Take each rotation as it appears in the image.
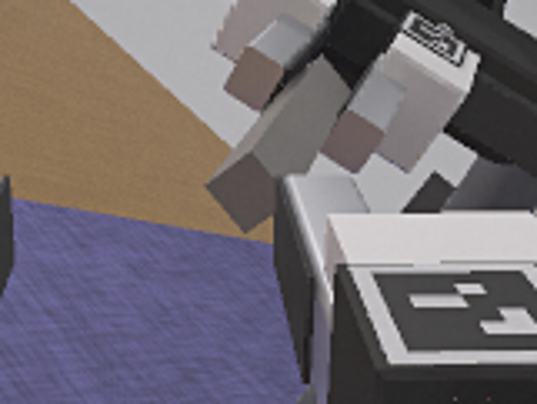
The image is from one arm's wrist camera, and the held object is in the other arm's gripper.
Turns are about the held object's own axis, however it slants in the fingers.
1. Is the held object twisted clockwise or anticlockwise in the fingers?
Clockwise
